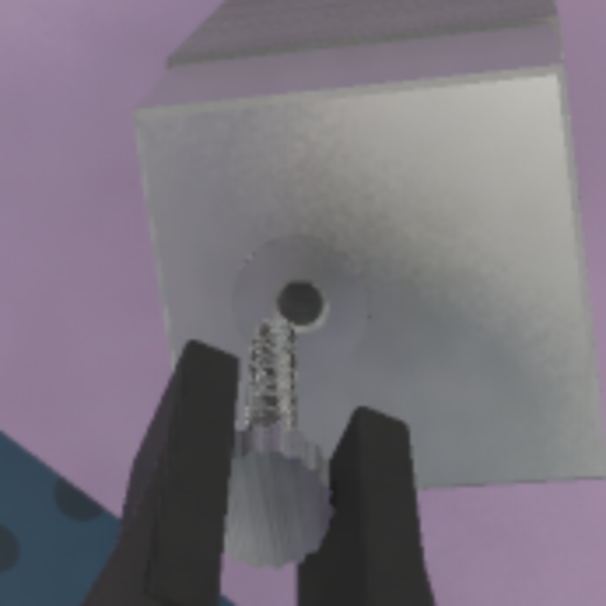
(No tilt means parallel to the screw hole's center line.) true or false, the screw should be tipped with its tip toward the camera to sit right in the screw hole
false
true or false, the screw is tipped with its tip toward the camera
true
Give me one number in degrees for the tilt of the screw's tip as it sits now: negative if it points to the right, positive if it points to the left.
+7°
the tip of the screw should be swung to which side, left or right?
right
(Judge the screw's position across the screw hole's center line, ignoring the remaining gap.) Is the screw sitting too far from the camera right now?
Yes
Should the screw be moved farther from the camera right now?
No
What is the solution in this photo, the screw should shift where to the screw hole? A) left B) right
B
